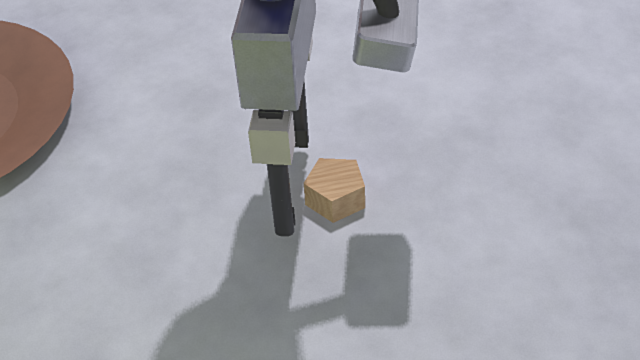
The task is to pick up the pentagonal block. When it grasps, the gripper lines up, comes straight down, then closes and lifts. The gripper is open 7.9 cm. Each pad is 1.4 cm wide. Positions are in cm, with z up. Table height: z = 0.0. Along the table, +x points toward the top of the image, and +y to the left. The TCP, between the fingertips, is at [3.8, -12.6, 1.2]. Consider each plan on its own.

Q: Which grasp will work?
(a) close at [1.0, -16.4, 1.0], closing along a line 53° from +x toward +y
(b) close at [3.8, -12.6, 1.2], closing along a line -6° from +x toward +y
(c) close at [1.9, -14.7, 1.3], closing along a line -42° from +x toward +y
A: (a)

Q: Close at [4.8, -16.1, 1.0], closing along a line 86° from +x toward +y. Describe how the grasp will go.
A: It's held firmly, and lifts cleanly.

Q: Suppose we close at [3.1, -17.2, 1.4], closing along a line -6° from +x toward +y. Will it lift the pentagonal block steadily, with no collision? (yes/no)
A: yes

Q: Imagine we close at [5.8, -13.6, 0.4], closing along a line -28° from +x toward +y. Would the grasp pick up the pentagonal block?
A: No

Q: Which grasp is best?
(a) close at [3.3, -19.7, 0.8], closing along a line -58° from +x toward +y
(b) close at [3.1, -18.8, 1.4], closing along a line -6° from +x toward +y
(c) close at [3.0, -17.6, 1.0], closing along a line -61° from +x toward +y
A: (c)

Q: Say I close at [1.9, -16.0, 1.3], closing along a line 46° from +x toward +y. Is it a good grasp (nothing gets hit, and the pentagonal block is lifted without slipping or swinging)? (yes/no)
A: yes

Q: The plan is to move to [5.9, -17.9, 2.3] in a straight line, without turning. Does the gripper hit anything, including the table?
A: Yes.

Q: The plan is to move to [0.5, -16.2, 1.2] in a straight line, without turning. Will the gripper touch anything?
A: Yes.

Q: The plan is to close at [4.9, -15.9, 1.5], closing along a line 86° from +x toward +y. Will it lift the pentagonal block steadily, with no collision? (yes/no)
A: yes
